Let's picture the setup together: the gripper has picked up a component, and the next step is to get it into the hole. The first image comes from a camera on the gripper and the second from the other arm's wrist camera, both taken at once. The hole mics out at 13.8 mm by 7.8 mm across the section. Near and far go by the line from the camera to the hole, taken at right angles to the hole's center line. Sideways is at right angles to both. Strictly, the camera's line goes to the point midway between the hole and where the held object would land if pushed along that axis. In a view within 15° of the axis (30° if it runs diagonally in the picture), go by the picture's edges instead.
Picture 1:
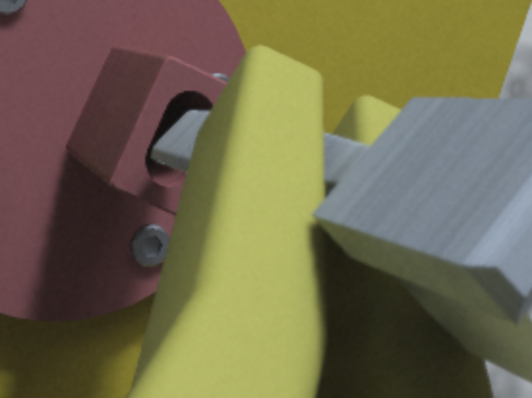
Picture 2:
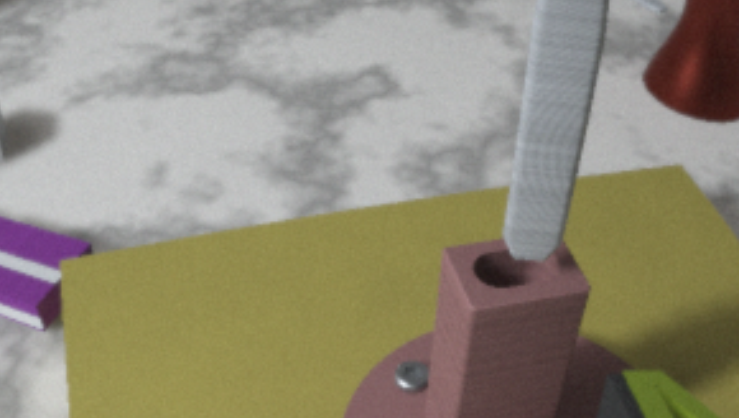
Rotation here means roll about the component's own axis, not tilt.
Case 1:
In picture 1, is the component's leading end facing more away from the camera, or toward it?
Away
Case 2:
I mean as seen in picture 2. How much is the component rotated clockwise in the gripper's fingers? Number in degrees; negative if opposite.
22
